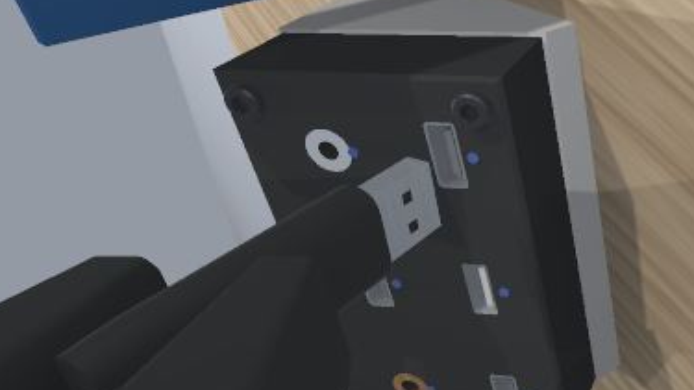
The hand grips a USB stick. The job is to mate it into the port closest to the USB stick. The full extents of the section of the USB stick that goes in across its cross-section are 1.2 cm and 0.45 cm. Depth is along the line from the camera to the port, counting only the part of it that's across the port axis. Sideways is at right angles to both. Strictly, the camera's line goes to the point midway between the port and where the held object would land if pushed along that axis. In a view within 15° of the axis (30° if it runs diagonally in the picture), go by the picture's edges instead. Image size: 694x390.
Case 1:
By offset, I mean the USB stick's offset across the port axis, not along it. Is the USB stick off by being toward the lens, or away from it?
Toward the lens, 2 mm.
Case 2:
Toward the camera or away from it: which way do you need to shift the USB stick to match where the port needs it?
Away
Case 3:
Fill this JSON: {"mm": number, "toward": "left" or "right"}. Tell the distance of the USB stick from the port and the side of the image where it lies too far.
{"mm": 1, "toward": "right"}
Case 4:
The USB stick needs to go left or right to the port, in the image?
Left
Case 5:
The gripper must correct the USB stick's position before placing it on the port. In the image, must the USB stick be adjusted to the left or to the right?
To the left
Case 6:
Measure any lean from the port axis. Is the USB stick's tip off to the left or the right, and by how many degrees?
The right, 11.1°
